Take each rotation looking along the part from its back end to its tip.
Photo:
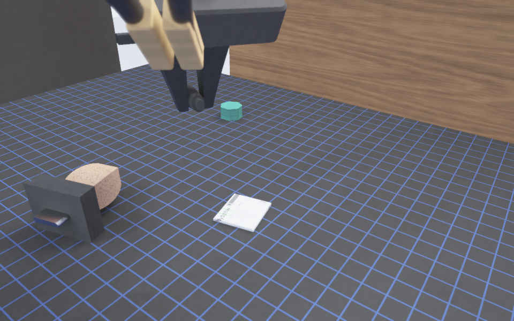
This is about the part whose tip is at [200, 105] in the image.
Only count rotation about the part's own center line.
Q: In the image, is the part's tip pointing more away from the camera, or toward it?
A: Toward

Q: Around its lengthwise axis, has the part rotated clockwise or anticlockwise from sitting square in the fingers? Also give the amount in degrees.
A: Clockwise, 8 degrees
